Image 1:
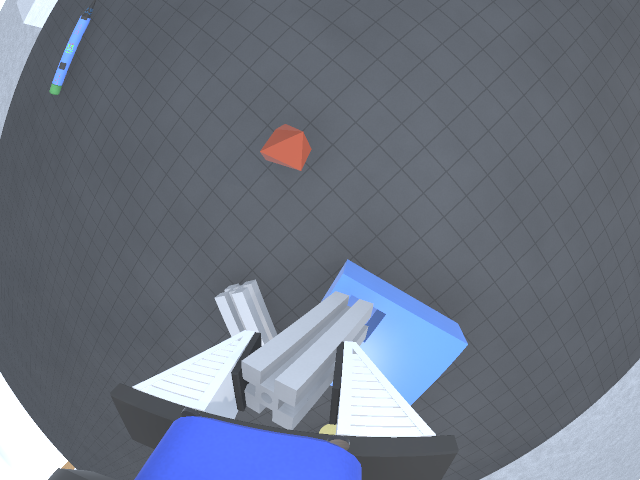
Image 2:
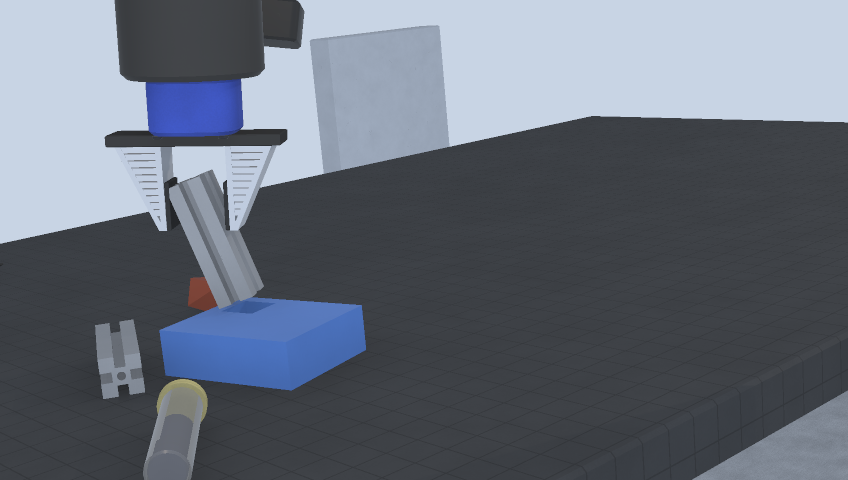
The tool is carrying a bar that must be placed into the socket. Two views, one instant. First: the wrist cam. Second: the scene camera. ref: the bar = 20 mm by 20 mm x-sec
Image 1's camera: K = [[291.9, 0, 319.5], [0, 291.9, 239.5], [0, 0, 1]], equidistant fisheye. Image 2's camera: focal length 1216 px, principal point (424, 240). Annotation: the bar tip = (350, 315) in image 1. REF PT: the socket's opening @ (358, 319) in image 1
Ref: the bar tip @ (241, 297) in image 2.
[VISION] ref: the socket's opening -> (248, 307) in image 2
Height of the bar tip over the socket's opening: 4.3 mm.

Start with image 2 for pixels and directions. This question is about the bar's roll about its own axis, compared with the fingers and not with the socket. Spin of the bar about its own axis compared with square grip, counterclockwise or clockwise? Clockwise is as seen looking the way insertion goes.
Clockwise
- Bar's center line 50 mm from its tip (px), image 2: (203, 211)
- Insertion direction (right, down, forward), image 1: [0.18, -0.23, 0.96]
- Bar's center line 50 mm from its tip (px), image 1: (296, 369)

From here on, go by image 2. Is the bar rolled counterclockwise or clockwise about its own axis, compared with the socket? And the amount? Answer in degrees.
Counterclockwise, 20.5°

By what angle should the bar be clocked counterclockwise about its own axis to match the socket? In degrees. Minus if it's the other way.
-20.5
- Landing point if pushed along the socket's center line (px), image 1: (351, 311)
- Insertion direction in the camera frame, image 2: [0.09, 0.97, 0.21]
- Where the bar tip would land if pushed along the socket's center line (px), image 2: (242, 305)

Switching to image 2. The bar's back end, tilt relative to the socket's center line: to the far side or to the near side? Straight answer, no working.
Far side

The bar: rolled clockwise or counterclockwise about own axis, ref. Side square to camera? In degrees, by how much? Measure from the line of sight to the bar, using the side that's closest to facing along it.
Clockwise, 23.2°
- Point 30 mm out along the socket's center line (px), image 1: (354, 353)

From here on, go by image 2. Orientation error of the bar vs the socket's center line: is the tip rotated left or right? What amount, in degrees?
Right, 16.7°

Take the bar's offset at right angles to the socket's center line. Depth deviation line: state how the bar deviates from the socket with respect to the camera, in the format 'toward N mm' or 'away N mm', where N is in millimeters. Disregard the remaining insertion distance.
away 5.3 mm

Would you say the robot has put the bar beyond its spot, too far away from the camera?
Yes
